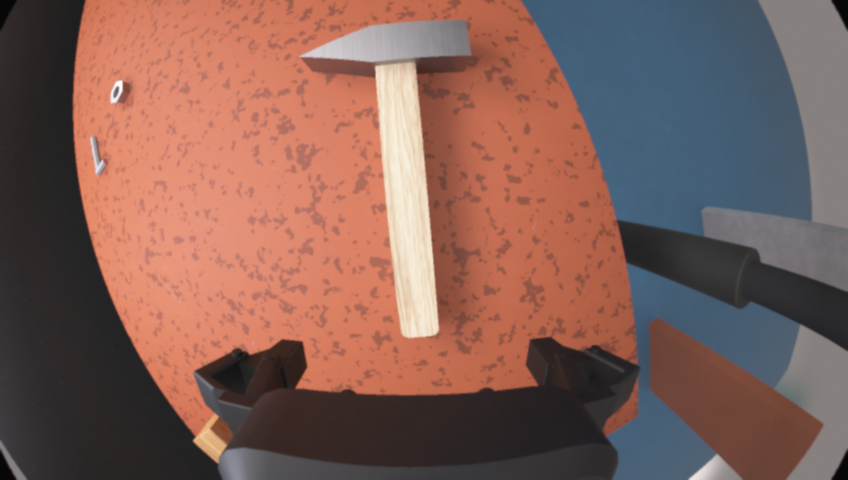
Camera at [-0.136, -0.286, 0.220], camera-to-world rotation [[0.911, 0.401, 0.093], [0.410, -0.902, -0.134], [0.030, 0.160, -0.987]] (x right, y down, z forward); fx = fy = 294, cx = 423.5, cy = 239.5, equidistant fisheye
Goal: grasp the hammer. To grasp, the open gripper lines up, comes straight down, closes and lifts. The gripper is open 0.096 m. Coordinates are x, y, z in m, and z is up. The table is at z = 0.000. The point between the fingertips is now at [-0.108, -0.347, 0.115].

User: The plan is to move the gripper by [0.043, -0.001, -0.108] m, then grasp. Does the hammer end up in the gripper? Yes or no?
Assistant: No

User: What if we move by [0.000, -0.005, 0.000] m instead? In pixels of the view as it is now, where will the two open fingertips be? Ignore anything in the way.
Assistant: [303, 362] and [522, 360]

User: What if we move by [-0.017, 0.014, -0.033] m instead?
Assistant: [305, 287] and [492, 286]
